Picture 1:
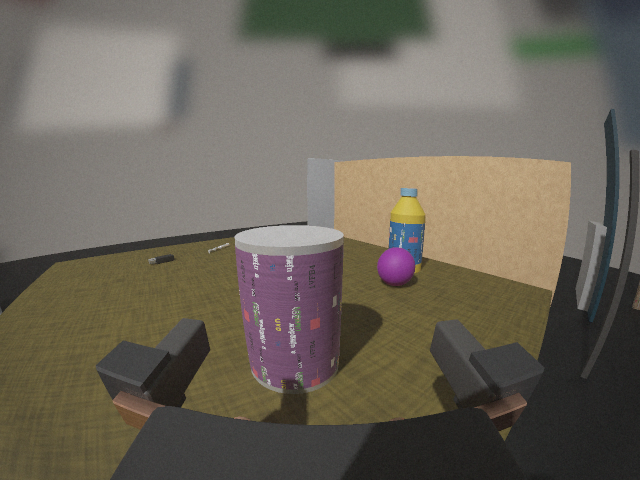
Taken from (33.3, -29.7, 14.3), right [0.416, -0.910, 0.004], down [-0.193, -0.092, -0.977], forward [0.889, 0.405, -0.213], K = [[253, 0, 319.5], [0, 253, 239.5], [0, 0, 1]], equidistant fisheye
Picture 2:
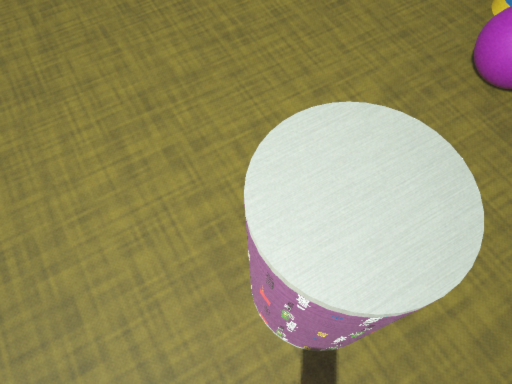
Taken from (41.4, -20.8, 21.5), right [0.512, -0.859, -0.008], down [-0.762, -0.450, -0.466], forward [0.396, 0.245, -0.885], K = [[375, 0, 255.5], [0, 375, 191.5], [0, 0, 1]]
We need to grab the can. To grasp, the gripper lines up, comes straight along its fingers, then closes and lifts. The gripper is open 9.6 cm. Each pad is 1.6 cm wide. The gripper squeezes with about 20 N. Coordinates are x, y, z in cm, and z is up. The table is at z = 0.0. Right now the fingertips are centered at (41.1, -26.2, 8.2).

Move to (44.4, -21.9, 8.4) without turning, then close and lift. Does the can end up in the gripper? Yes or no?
No
